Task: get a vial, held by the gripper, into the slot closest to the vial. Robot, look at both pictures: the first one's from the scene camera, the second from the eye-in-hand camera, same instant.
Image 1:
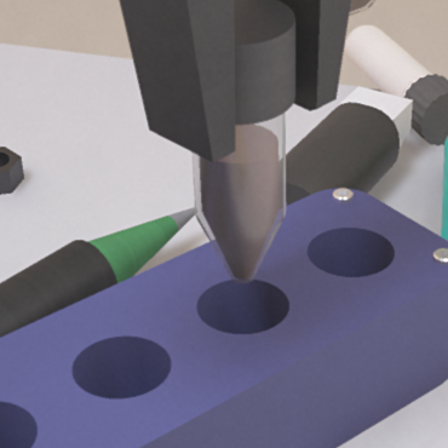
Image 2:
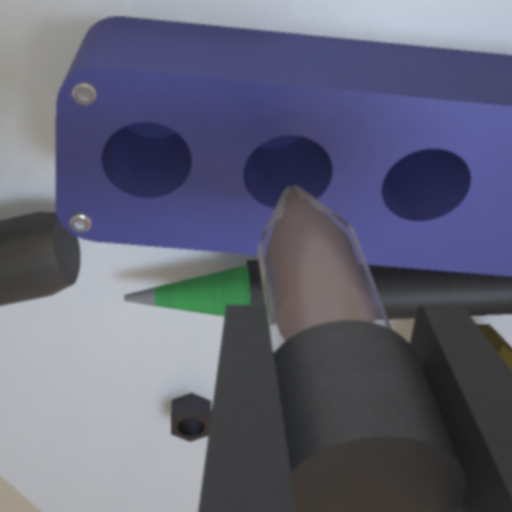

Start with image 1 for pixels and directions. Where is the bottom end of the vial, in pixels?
[242, 277]
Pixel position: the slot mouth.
[243, 305]
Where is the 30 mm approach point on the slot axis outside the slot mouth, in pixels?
[240, 171]
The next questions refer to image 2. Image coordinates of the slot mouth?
[287, 173]
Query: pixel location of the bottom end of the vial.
[293, 194]
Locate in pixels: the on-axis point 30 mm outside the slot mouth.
[316, 287]
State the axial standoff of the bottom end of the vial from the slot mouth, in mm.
6.8 mm
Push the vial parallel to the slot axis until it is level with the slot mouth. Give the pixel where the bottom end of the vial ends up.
[287, 173]
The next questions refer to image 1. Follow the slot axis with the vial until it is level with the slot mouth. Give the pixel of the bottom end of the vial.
[243, 305]
